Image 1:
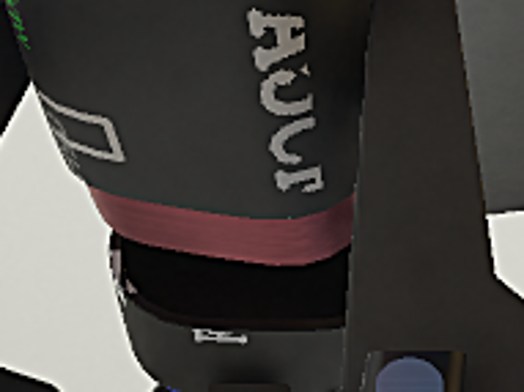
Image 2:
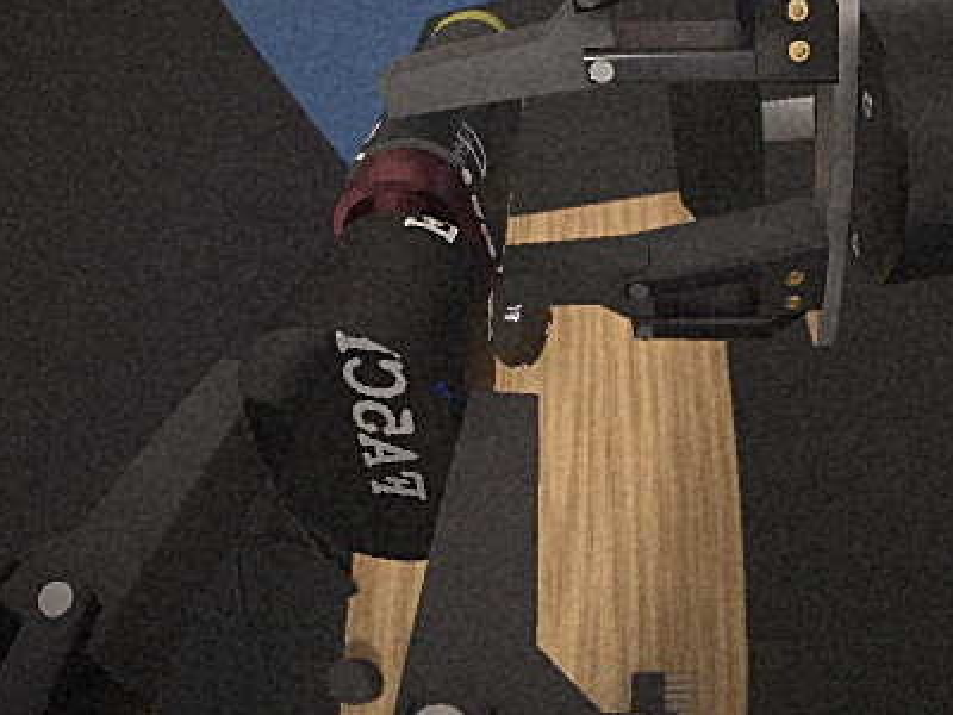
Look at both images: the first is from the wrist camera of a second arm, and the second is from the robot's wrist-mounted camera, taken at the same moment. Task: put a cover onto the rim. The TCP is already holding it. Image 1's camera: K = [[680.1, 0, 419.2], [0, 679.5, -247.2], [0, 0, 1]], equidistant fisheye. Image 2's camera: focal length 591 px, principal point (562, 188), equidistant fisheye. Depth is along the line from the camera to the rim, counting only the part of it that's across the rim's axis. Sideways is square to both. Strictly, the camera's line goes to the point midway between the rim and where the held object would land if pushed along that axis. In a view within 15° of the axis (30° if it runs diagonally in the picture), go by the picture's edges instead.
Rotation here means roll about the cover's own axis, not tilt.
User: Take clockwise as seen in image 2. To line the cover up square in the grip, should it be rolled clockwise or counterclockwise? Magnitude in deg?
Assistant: 0 degrees
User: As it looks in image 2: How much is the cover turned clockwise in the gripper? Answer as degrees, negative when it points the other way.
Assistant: 0
